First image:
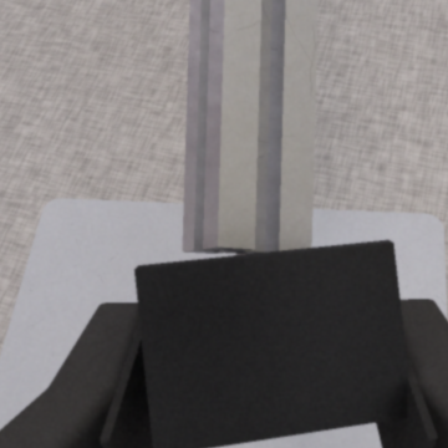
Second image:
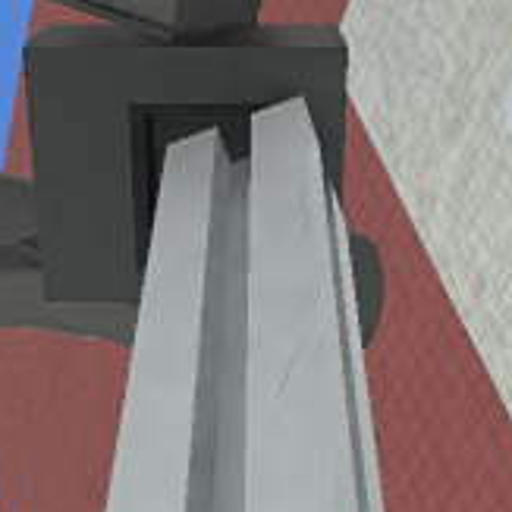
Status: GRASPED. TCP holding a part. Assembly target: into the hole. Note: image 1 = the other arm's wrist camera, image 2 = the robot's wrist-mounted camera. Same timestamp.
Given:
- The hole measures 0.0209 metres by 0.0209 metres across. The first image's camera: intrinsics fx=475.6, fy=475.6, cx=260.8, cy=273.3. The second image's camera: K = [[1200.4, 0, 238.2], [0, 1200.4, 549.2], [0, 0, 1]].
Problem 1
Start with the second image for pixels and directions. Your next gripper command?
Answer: Tilt the part's rear end 8 degrees toward the top of the picture, pivoting on its tip. Turn it 20 degrees clockwise, as seen from its rear end. Shift the part 5.9 mm to the left and 1.4 mm toward the bottom of the picture. Then slide it straight in.
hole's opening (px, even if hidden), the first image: (255, 260)
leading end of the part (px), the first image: (244, 252)
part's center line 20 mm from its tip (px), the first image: (246, 156)
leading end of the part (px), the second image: (258, 186)
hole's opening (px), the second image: (217, 192)
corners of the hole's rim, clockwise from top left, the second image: (143, 117), (290, 117), (287, 262), (148, 262)
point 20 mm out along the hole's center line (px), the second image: (214, 231)
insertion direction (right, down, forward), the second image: [0.01, -0.51, 0.86]
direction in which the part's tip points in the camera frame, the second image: [0.01, -0.62, 0.78]
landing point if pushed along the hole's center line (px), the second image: (258, 182)
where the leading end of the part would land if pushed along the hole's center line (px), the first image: (245, 263)

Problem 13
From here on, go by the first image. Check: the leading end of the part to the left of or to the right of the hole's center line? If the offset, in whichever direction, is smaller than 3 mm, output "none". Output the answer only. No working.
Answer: none

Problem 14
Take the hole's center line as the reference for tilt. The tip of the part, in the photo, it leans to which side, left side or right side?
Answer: left

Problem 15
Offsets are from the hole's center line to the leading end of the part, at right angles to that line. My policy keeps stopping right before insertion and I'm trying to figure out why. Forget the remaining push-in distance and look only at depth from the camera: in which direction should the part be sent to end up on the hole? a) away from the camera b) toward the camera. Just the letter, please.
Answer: b

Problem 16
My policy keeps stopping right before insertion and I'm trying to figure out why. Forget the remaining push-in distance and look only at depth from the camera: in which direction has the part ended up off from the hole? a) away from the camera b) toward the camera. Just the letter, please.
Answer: a
